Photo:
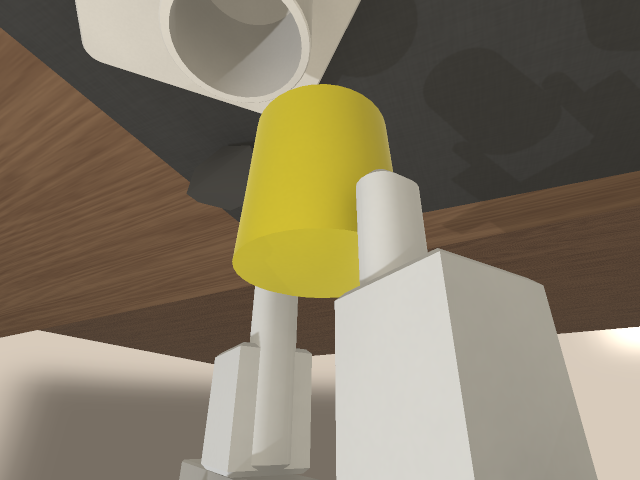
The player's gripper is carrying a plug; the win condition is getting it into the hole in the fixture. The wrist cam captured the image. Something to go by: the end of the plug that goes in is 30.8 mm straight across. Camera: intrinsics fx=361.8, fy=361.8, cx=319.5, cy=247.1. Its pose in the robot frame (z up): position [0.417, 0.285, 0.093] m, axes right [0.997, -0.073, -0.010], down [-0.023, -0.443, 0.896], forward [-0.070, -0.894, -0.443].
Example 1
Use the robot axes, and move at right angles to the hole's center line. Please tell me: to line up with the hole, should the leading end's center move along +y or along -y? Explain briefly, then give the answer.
Move right ≈ -21.6 mm, along [0.97, -0.25, 0.00]
Move to the far side ≈ -2.0 mm, along [-0.25, -0.97, 0.00]
y: -21.6 × -0.25 + -2.0 × -0.97 = 7.3 mm
Final answer: +y
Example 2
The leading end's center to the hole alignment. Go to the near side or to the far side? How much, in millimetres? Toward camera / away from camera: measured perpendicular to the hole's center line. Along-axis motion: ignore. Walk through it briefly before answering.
Leading end at (321, 137), hole at (237, 44)
Gap along the axis ≈ 24.4 mm
Pushed straight in, it lands at (322, 66)
Its miss has a component of 7.3 px to the far side
Scale that way ≈ 3.59 px/mm
Offset = 7.3 / 3.59 = 2.0 mm
Final answer: near side, 2.0 mm
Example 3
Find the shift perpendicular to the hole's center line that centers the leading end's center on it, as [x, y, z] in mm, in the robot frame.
[-20.4, 7.3, 0.0]
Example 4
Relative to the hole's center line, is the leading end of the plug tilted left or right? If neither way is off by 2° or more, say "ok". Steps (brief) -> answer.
Leading end at (321, 137)
30 mm back along its center line: (320, 256)
If it were straight, that would be at (320, 256)
The difference has a component of 0.0 px left
At about 5.12 px/mm, that's 0.0 / 5.12 = 0.0 mm
Its tail end leans asin(0.0 / 30) = 0° that way
Final answer: ok
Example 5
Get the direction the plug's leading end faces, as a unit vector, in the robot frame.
[0.00, 0.00, -1.00]
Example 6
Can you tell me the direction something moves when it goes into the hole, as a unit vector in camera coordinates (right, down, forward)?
[0.01, -0.90, 0.44]
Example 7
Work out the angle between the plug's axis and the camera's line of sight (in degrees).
47°
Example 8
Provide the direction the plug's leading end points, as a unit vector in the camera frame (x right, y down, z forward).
[0.01, -0.90, 0.44]
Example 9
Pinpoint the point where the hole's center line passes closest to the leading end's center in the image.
(224, 118)
